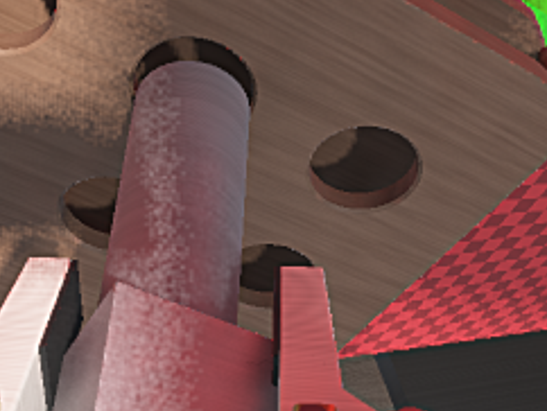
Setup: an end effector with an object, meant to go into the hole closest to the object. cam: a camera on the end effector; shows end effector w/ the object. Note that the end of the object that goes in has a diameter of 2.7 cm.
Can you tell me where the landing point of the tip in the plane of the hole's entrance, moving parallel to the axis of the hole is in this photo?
(193, 100)

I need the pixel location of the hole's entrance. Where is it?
(193, 91)

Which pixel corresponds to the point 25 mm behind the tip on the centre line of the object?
(184, 176)

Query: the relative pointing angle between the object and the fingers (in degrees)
17°

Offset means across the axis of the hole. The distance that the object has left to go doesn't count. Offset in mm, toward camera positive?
-2.5 mm

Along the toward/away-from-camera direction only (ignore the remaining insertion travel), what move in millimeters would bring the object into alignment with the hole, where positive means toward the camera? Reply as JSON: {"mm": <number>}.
{"mm": 2.5}

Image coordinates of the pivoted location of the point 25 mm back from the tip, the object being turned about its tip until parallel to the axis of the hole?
(186, 176)

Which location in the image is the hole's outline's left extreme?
(132, 84)

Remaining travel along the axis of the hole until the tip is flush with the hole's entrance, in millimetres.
1.4 mm

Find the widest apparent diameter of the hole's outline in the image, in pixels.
121 px

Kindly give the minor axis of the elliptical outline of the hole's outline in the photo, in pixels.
97 px

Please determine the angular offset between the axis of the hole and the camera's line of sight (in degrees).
38°

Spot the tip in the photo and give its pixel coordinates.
(193, 104)

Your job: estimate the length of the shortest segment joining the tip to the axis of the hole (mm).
2.5 mm
